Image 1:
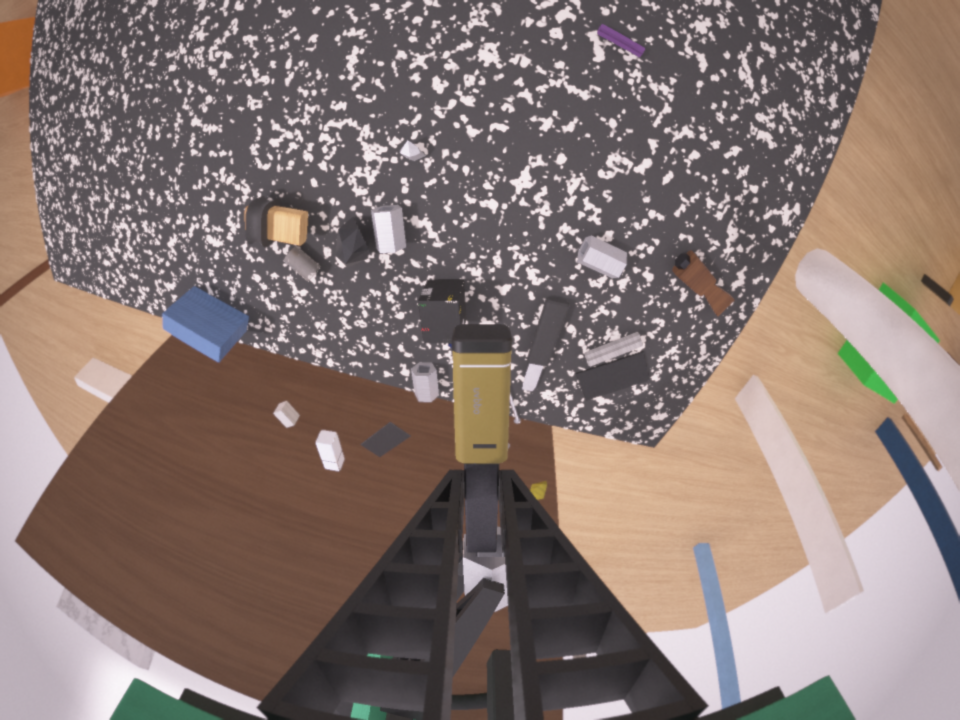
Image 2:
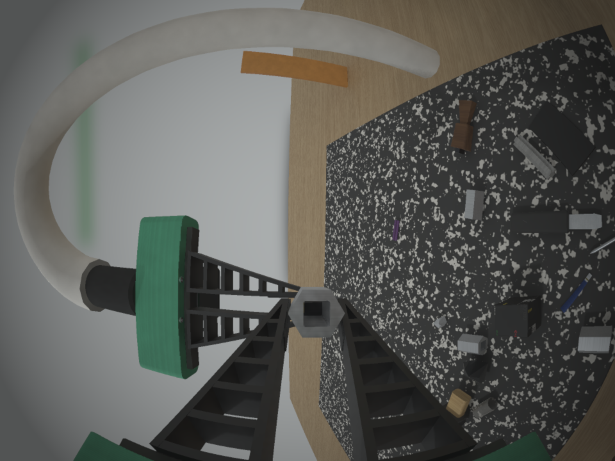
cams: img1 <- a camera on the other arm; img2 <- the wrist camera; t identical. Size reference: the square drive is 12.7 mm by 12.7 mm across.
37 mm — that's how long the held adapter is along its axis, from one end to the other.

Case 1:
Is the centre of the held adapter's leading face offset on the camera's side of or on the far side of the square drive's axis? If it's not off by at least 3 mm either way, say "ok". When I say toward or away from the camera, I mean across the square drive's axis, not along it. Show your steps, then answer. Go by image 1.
Leading end at (491, 545), square drive at (481, 542)
Gap along the axis ≈ 0.8 mm
Pushed straight on, it lands at (491, 544)
Its miss has a component of 2.4 px towards the camera
Scale that way ≈ 1.64 px/mm
Offset = 2.4 / 1.64 = 1.5 mm
Answer: ok
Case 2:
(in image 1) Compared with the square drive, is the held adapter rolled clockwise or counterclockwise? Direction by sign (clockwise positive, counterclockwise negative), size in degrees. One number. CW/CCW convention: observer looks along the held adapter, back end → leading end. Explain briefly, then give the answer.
Across its leading end, its midline runs from (463, 545) to (519, 545)
Matched to the square drive, that would run from (463, 545) to (519, 545)
So it's rolled about 0°
Answer: 0
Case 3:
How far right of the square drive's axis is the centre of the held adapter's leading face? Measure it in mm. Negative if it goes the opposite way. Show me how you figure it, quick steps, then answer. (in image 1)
Leading end at (491, 545), square drive at (481, 542)
Gap along the axis ≈ 0.8 mm
Pushed straight on, it lands at (491, 544)
Its miss has a component of 10.0 px right
Scale that way ≈ 2.31 px/mm
Offset = 10.0 / 2.31 = 4.3 mm
Answer: +4.3
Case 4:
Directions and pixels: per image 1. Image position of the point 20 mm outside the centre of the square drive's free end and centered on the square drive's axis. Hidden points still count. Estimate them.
(481, 569)
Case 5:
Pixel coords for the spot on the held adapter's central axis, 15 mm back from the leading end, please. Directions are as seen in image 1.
(490, 565)
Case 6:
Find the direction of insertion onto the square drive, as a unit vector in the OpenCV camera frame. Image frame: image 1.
[0.00, -0.94, -0.35]
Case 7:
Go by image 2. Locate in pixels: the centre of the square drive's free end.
(314, 312)
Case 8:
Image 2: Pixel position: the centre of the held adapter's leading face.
(312, 305)
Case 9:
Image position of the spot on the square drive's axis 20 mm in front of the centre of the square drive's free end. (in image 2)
(315, 316)
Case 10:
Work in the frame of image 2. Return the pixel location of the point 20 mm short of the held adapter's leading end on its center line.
(314, 309)
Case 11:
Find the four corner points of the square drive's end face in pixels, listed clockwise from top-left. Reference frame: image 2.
(304, 302), (324, 302), (324, 321), (304, 321)
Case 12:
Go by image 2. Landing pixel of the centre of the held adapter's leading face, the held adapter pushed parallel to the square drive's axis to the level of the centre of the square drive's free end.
(311, 305)
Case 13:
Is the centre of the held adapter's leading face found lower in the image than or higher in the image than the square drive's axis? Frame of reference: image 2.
higher
